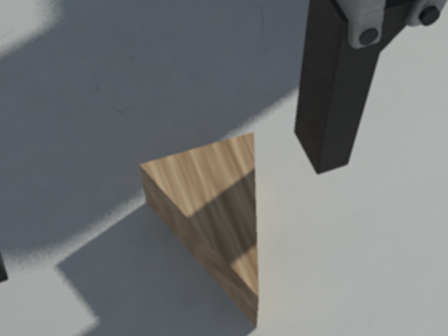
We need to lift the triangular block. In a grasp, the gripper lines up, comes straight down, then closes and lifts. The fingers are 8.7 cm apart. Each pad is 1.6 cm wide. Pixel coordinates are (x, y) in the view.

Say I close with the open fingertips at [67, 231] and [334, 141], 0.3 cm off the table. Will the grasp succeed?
Yes
